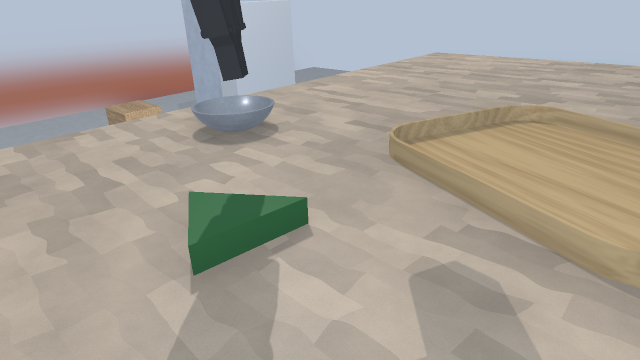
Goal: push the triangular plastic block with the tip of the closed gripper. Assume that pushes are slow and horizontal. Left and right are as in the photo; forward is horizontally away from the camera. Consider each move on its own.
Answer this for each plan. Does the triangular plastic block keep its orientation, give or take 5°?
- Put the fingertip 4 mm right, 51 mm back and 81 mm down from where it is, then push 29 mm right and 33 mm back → No
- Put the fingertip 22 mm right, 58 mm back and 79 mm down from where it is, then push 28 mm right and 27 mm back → No
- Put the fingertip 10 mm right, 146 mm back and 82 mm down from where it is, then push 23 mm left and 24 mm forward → No
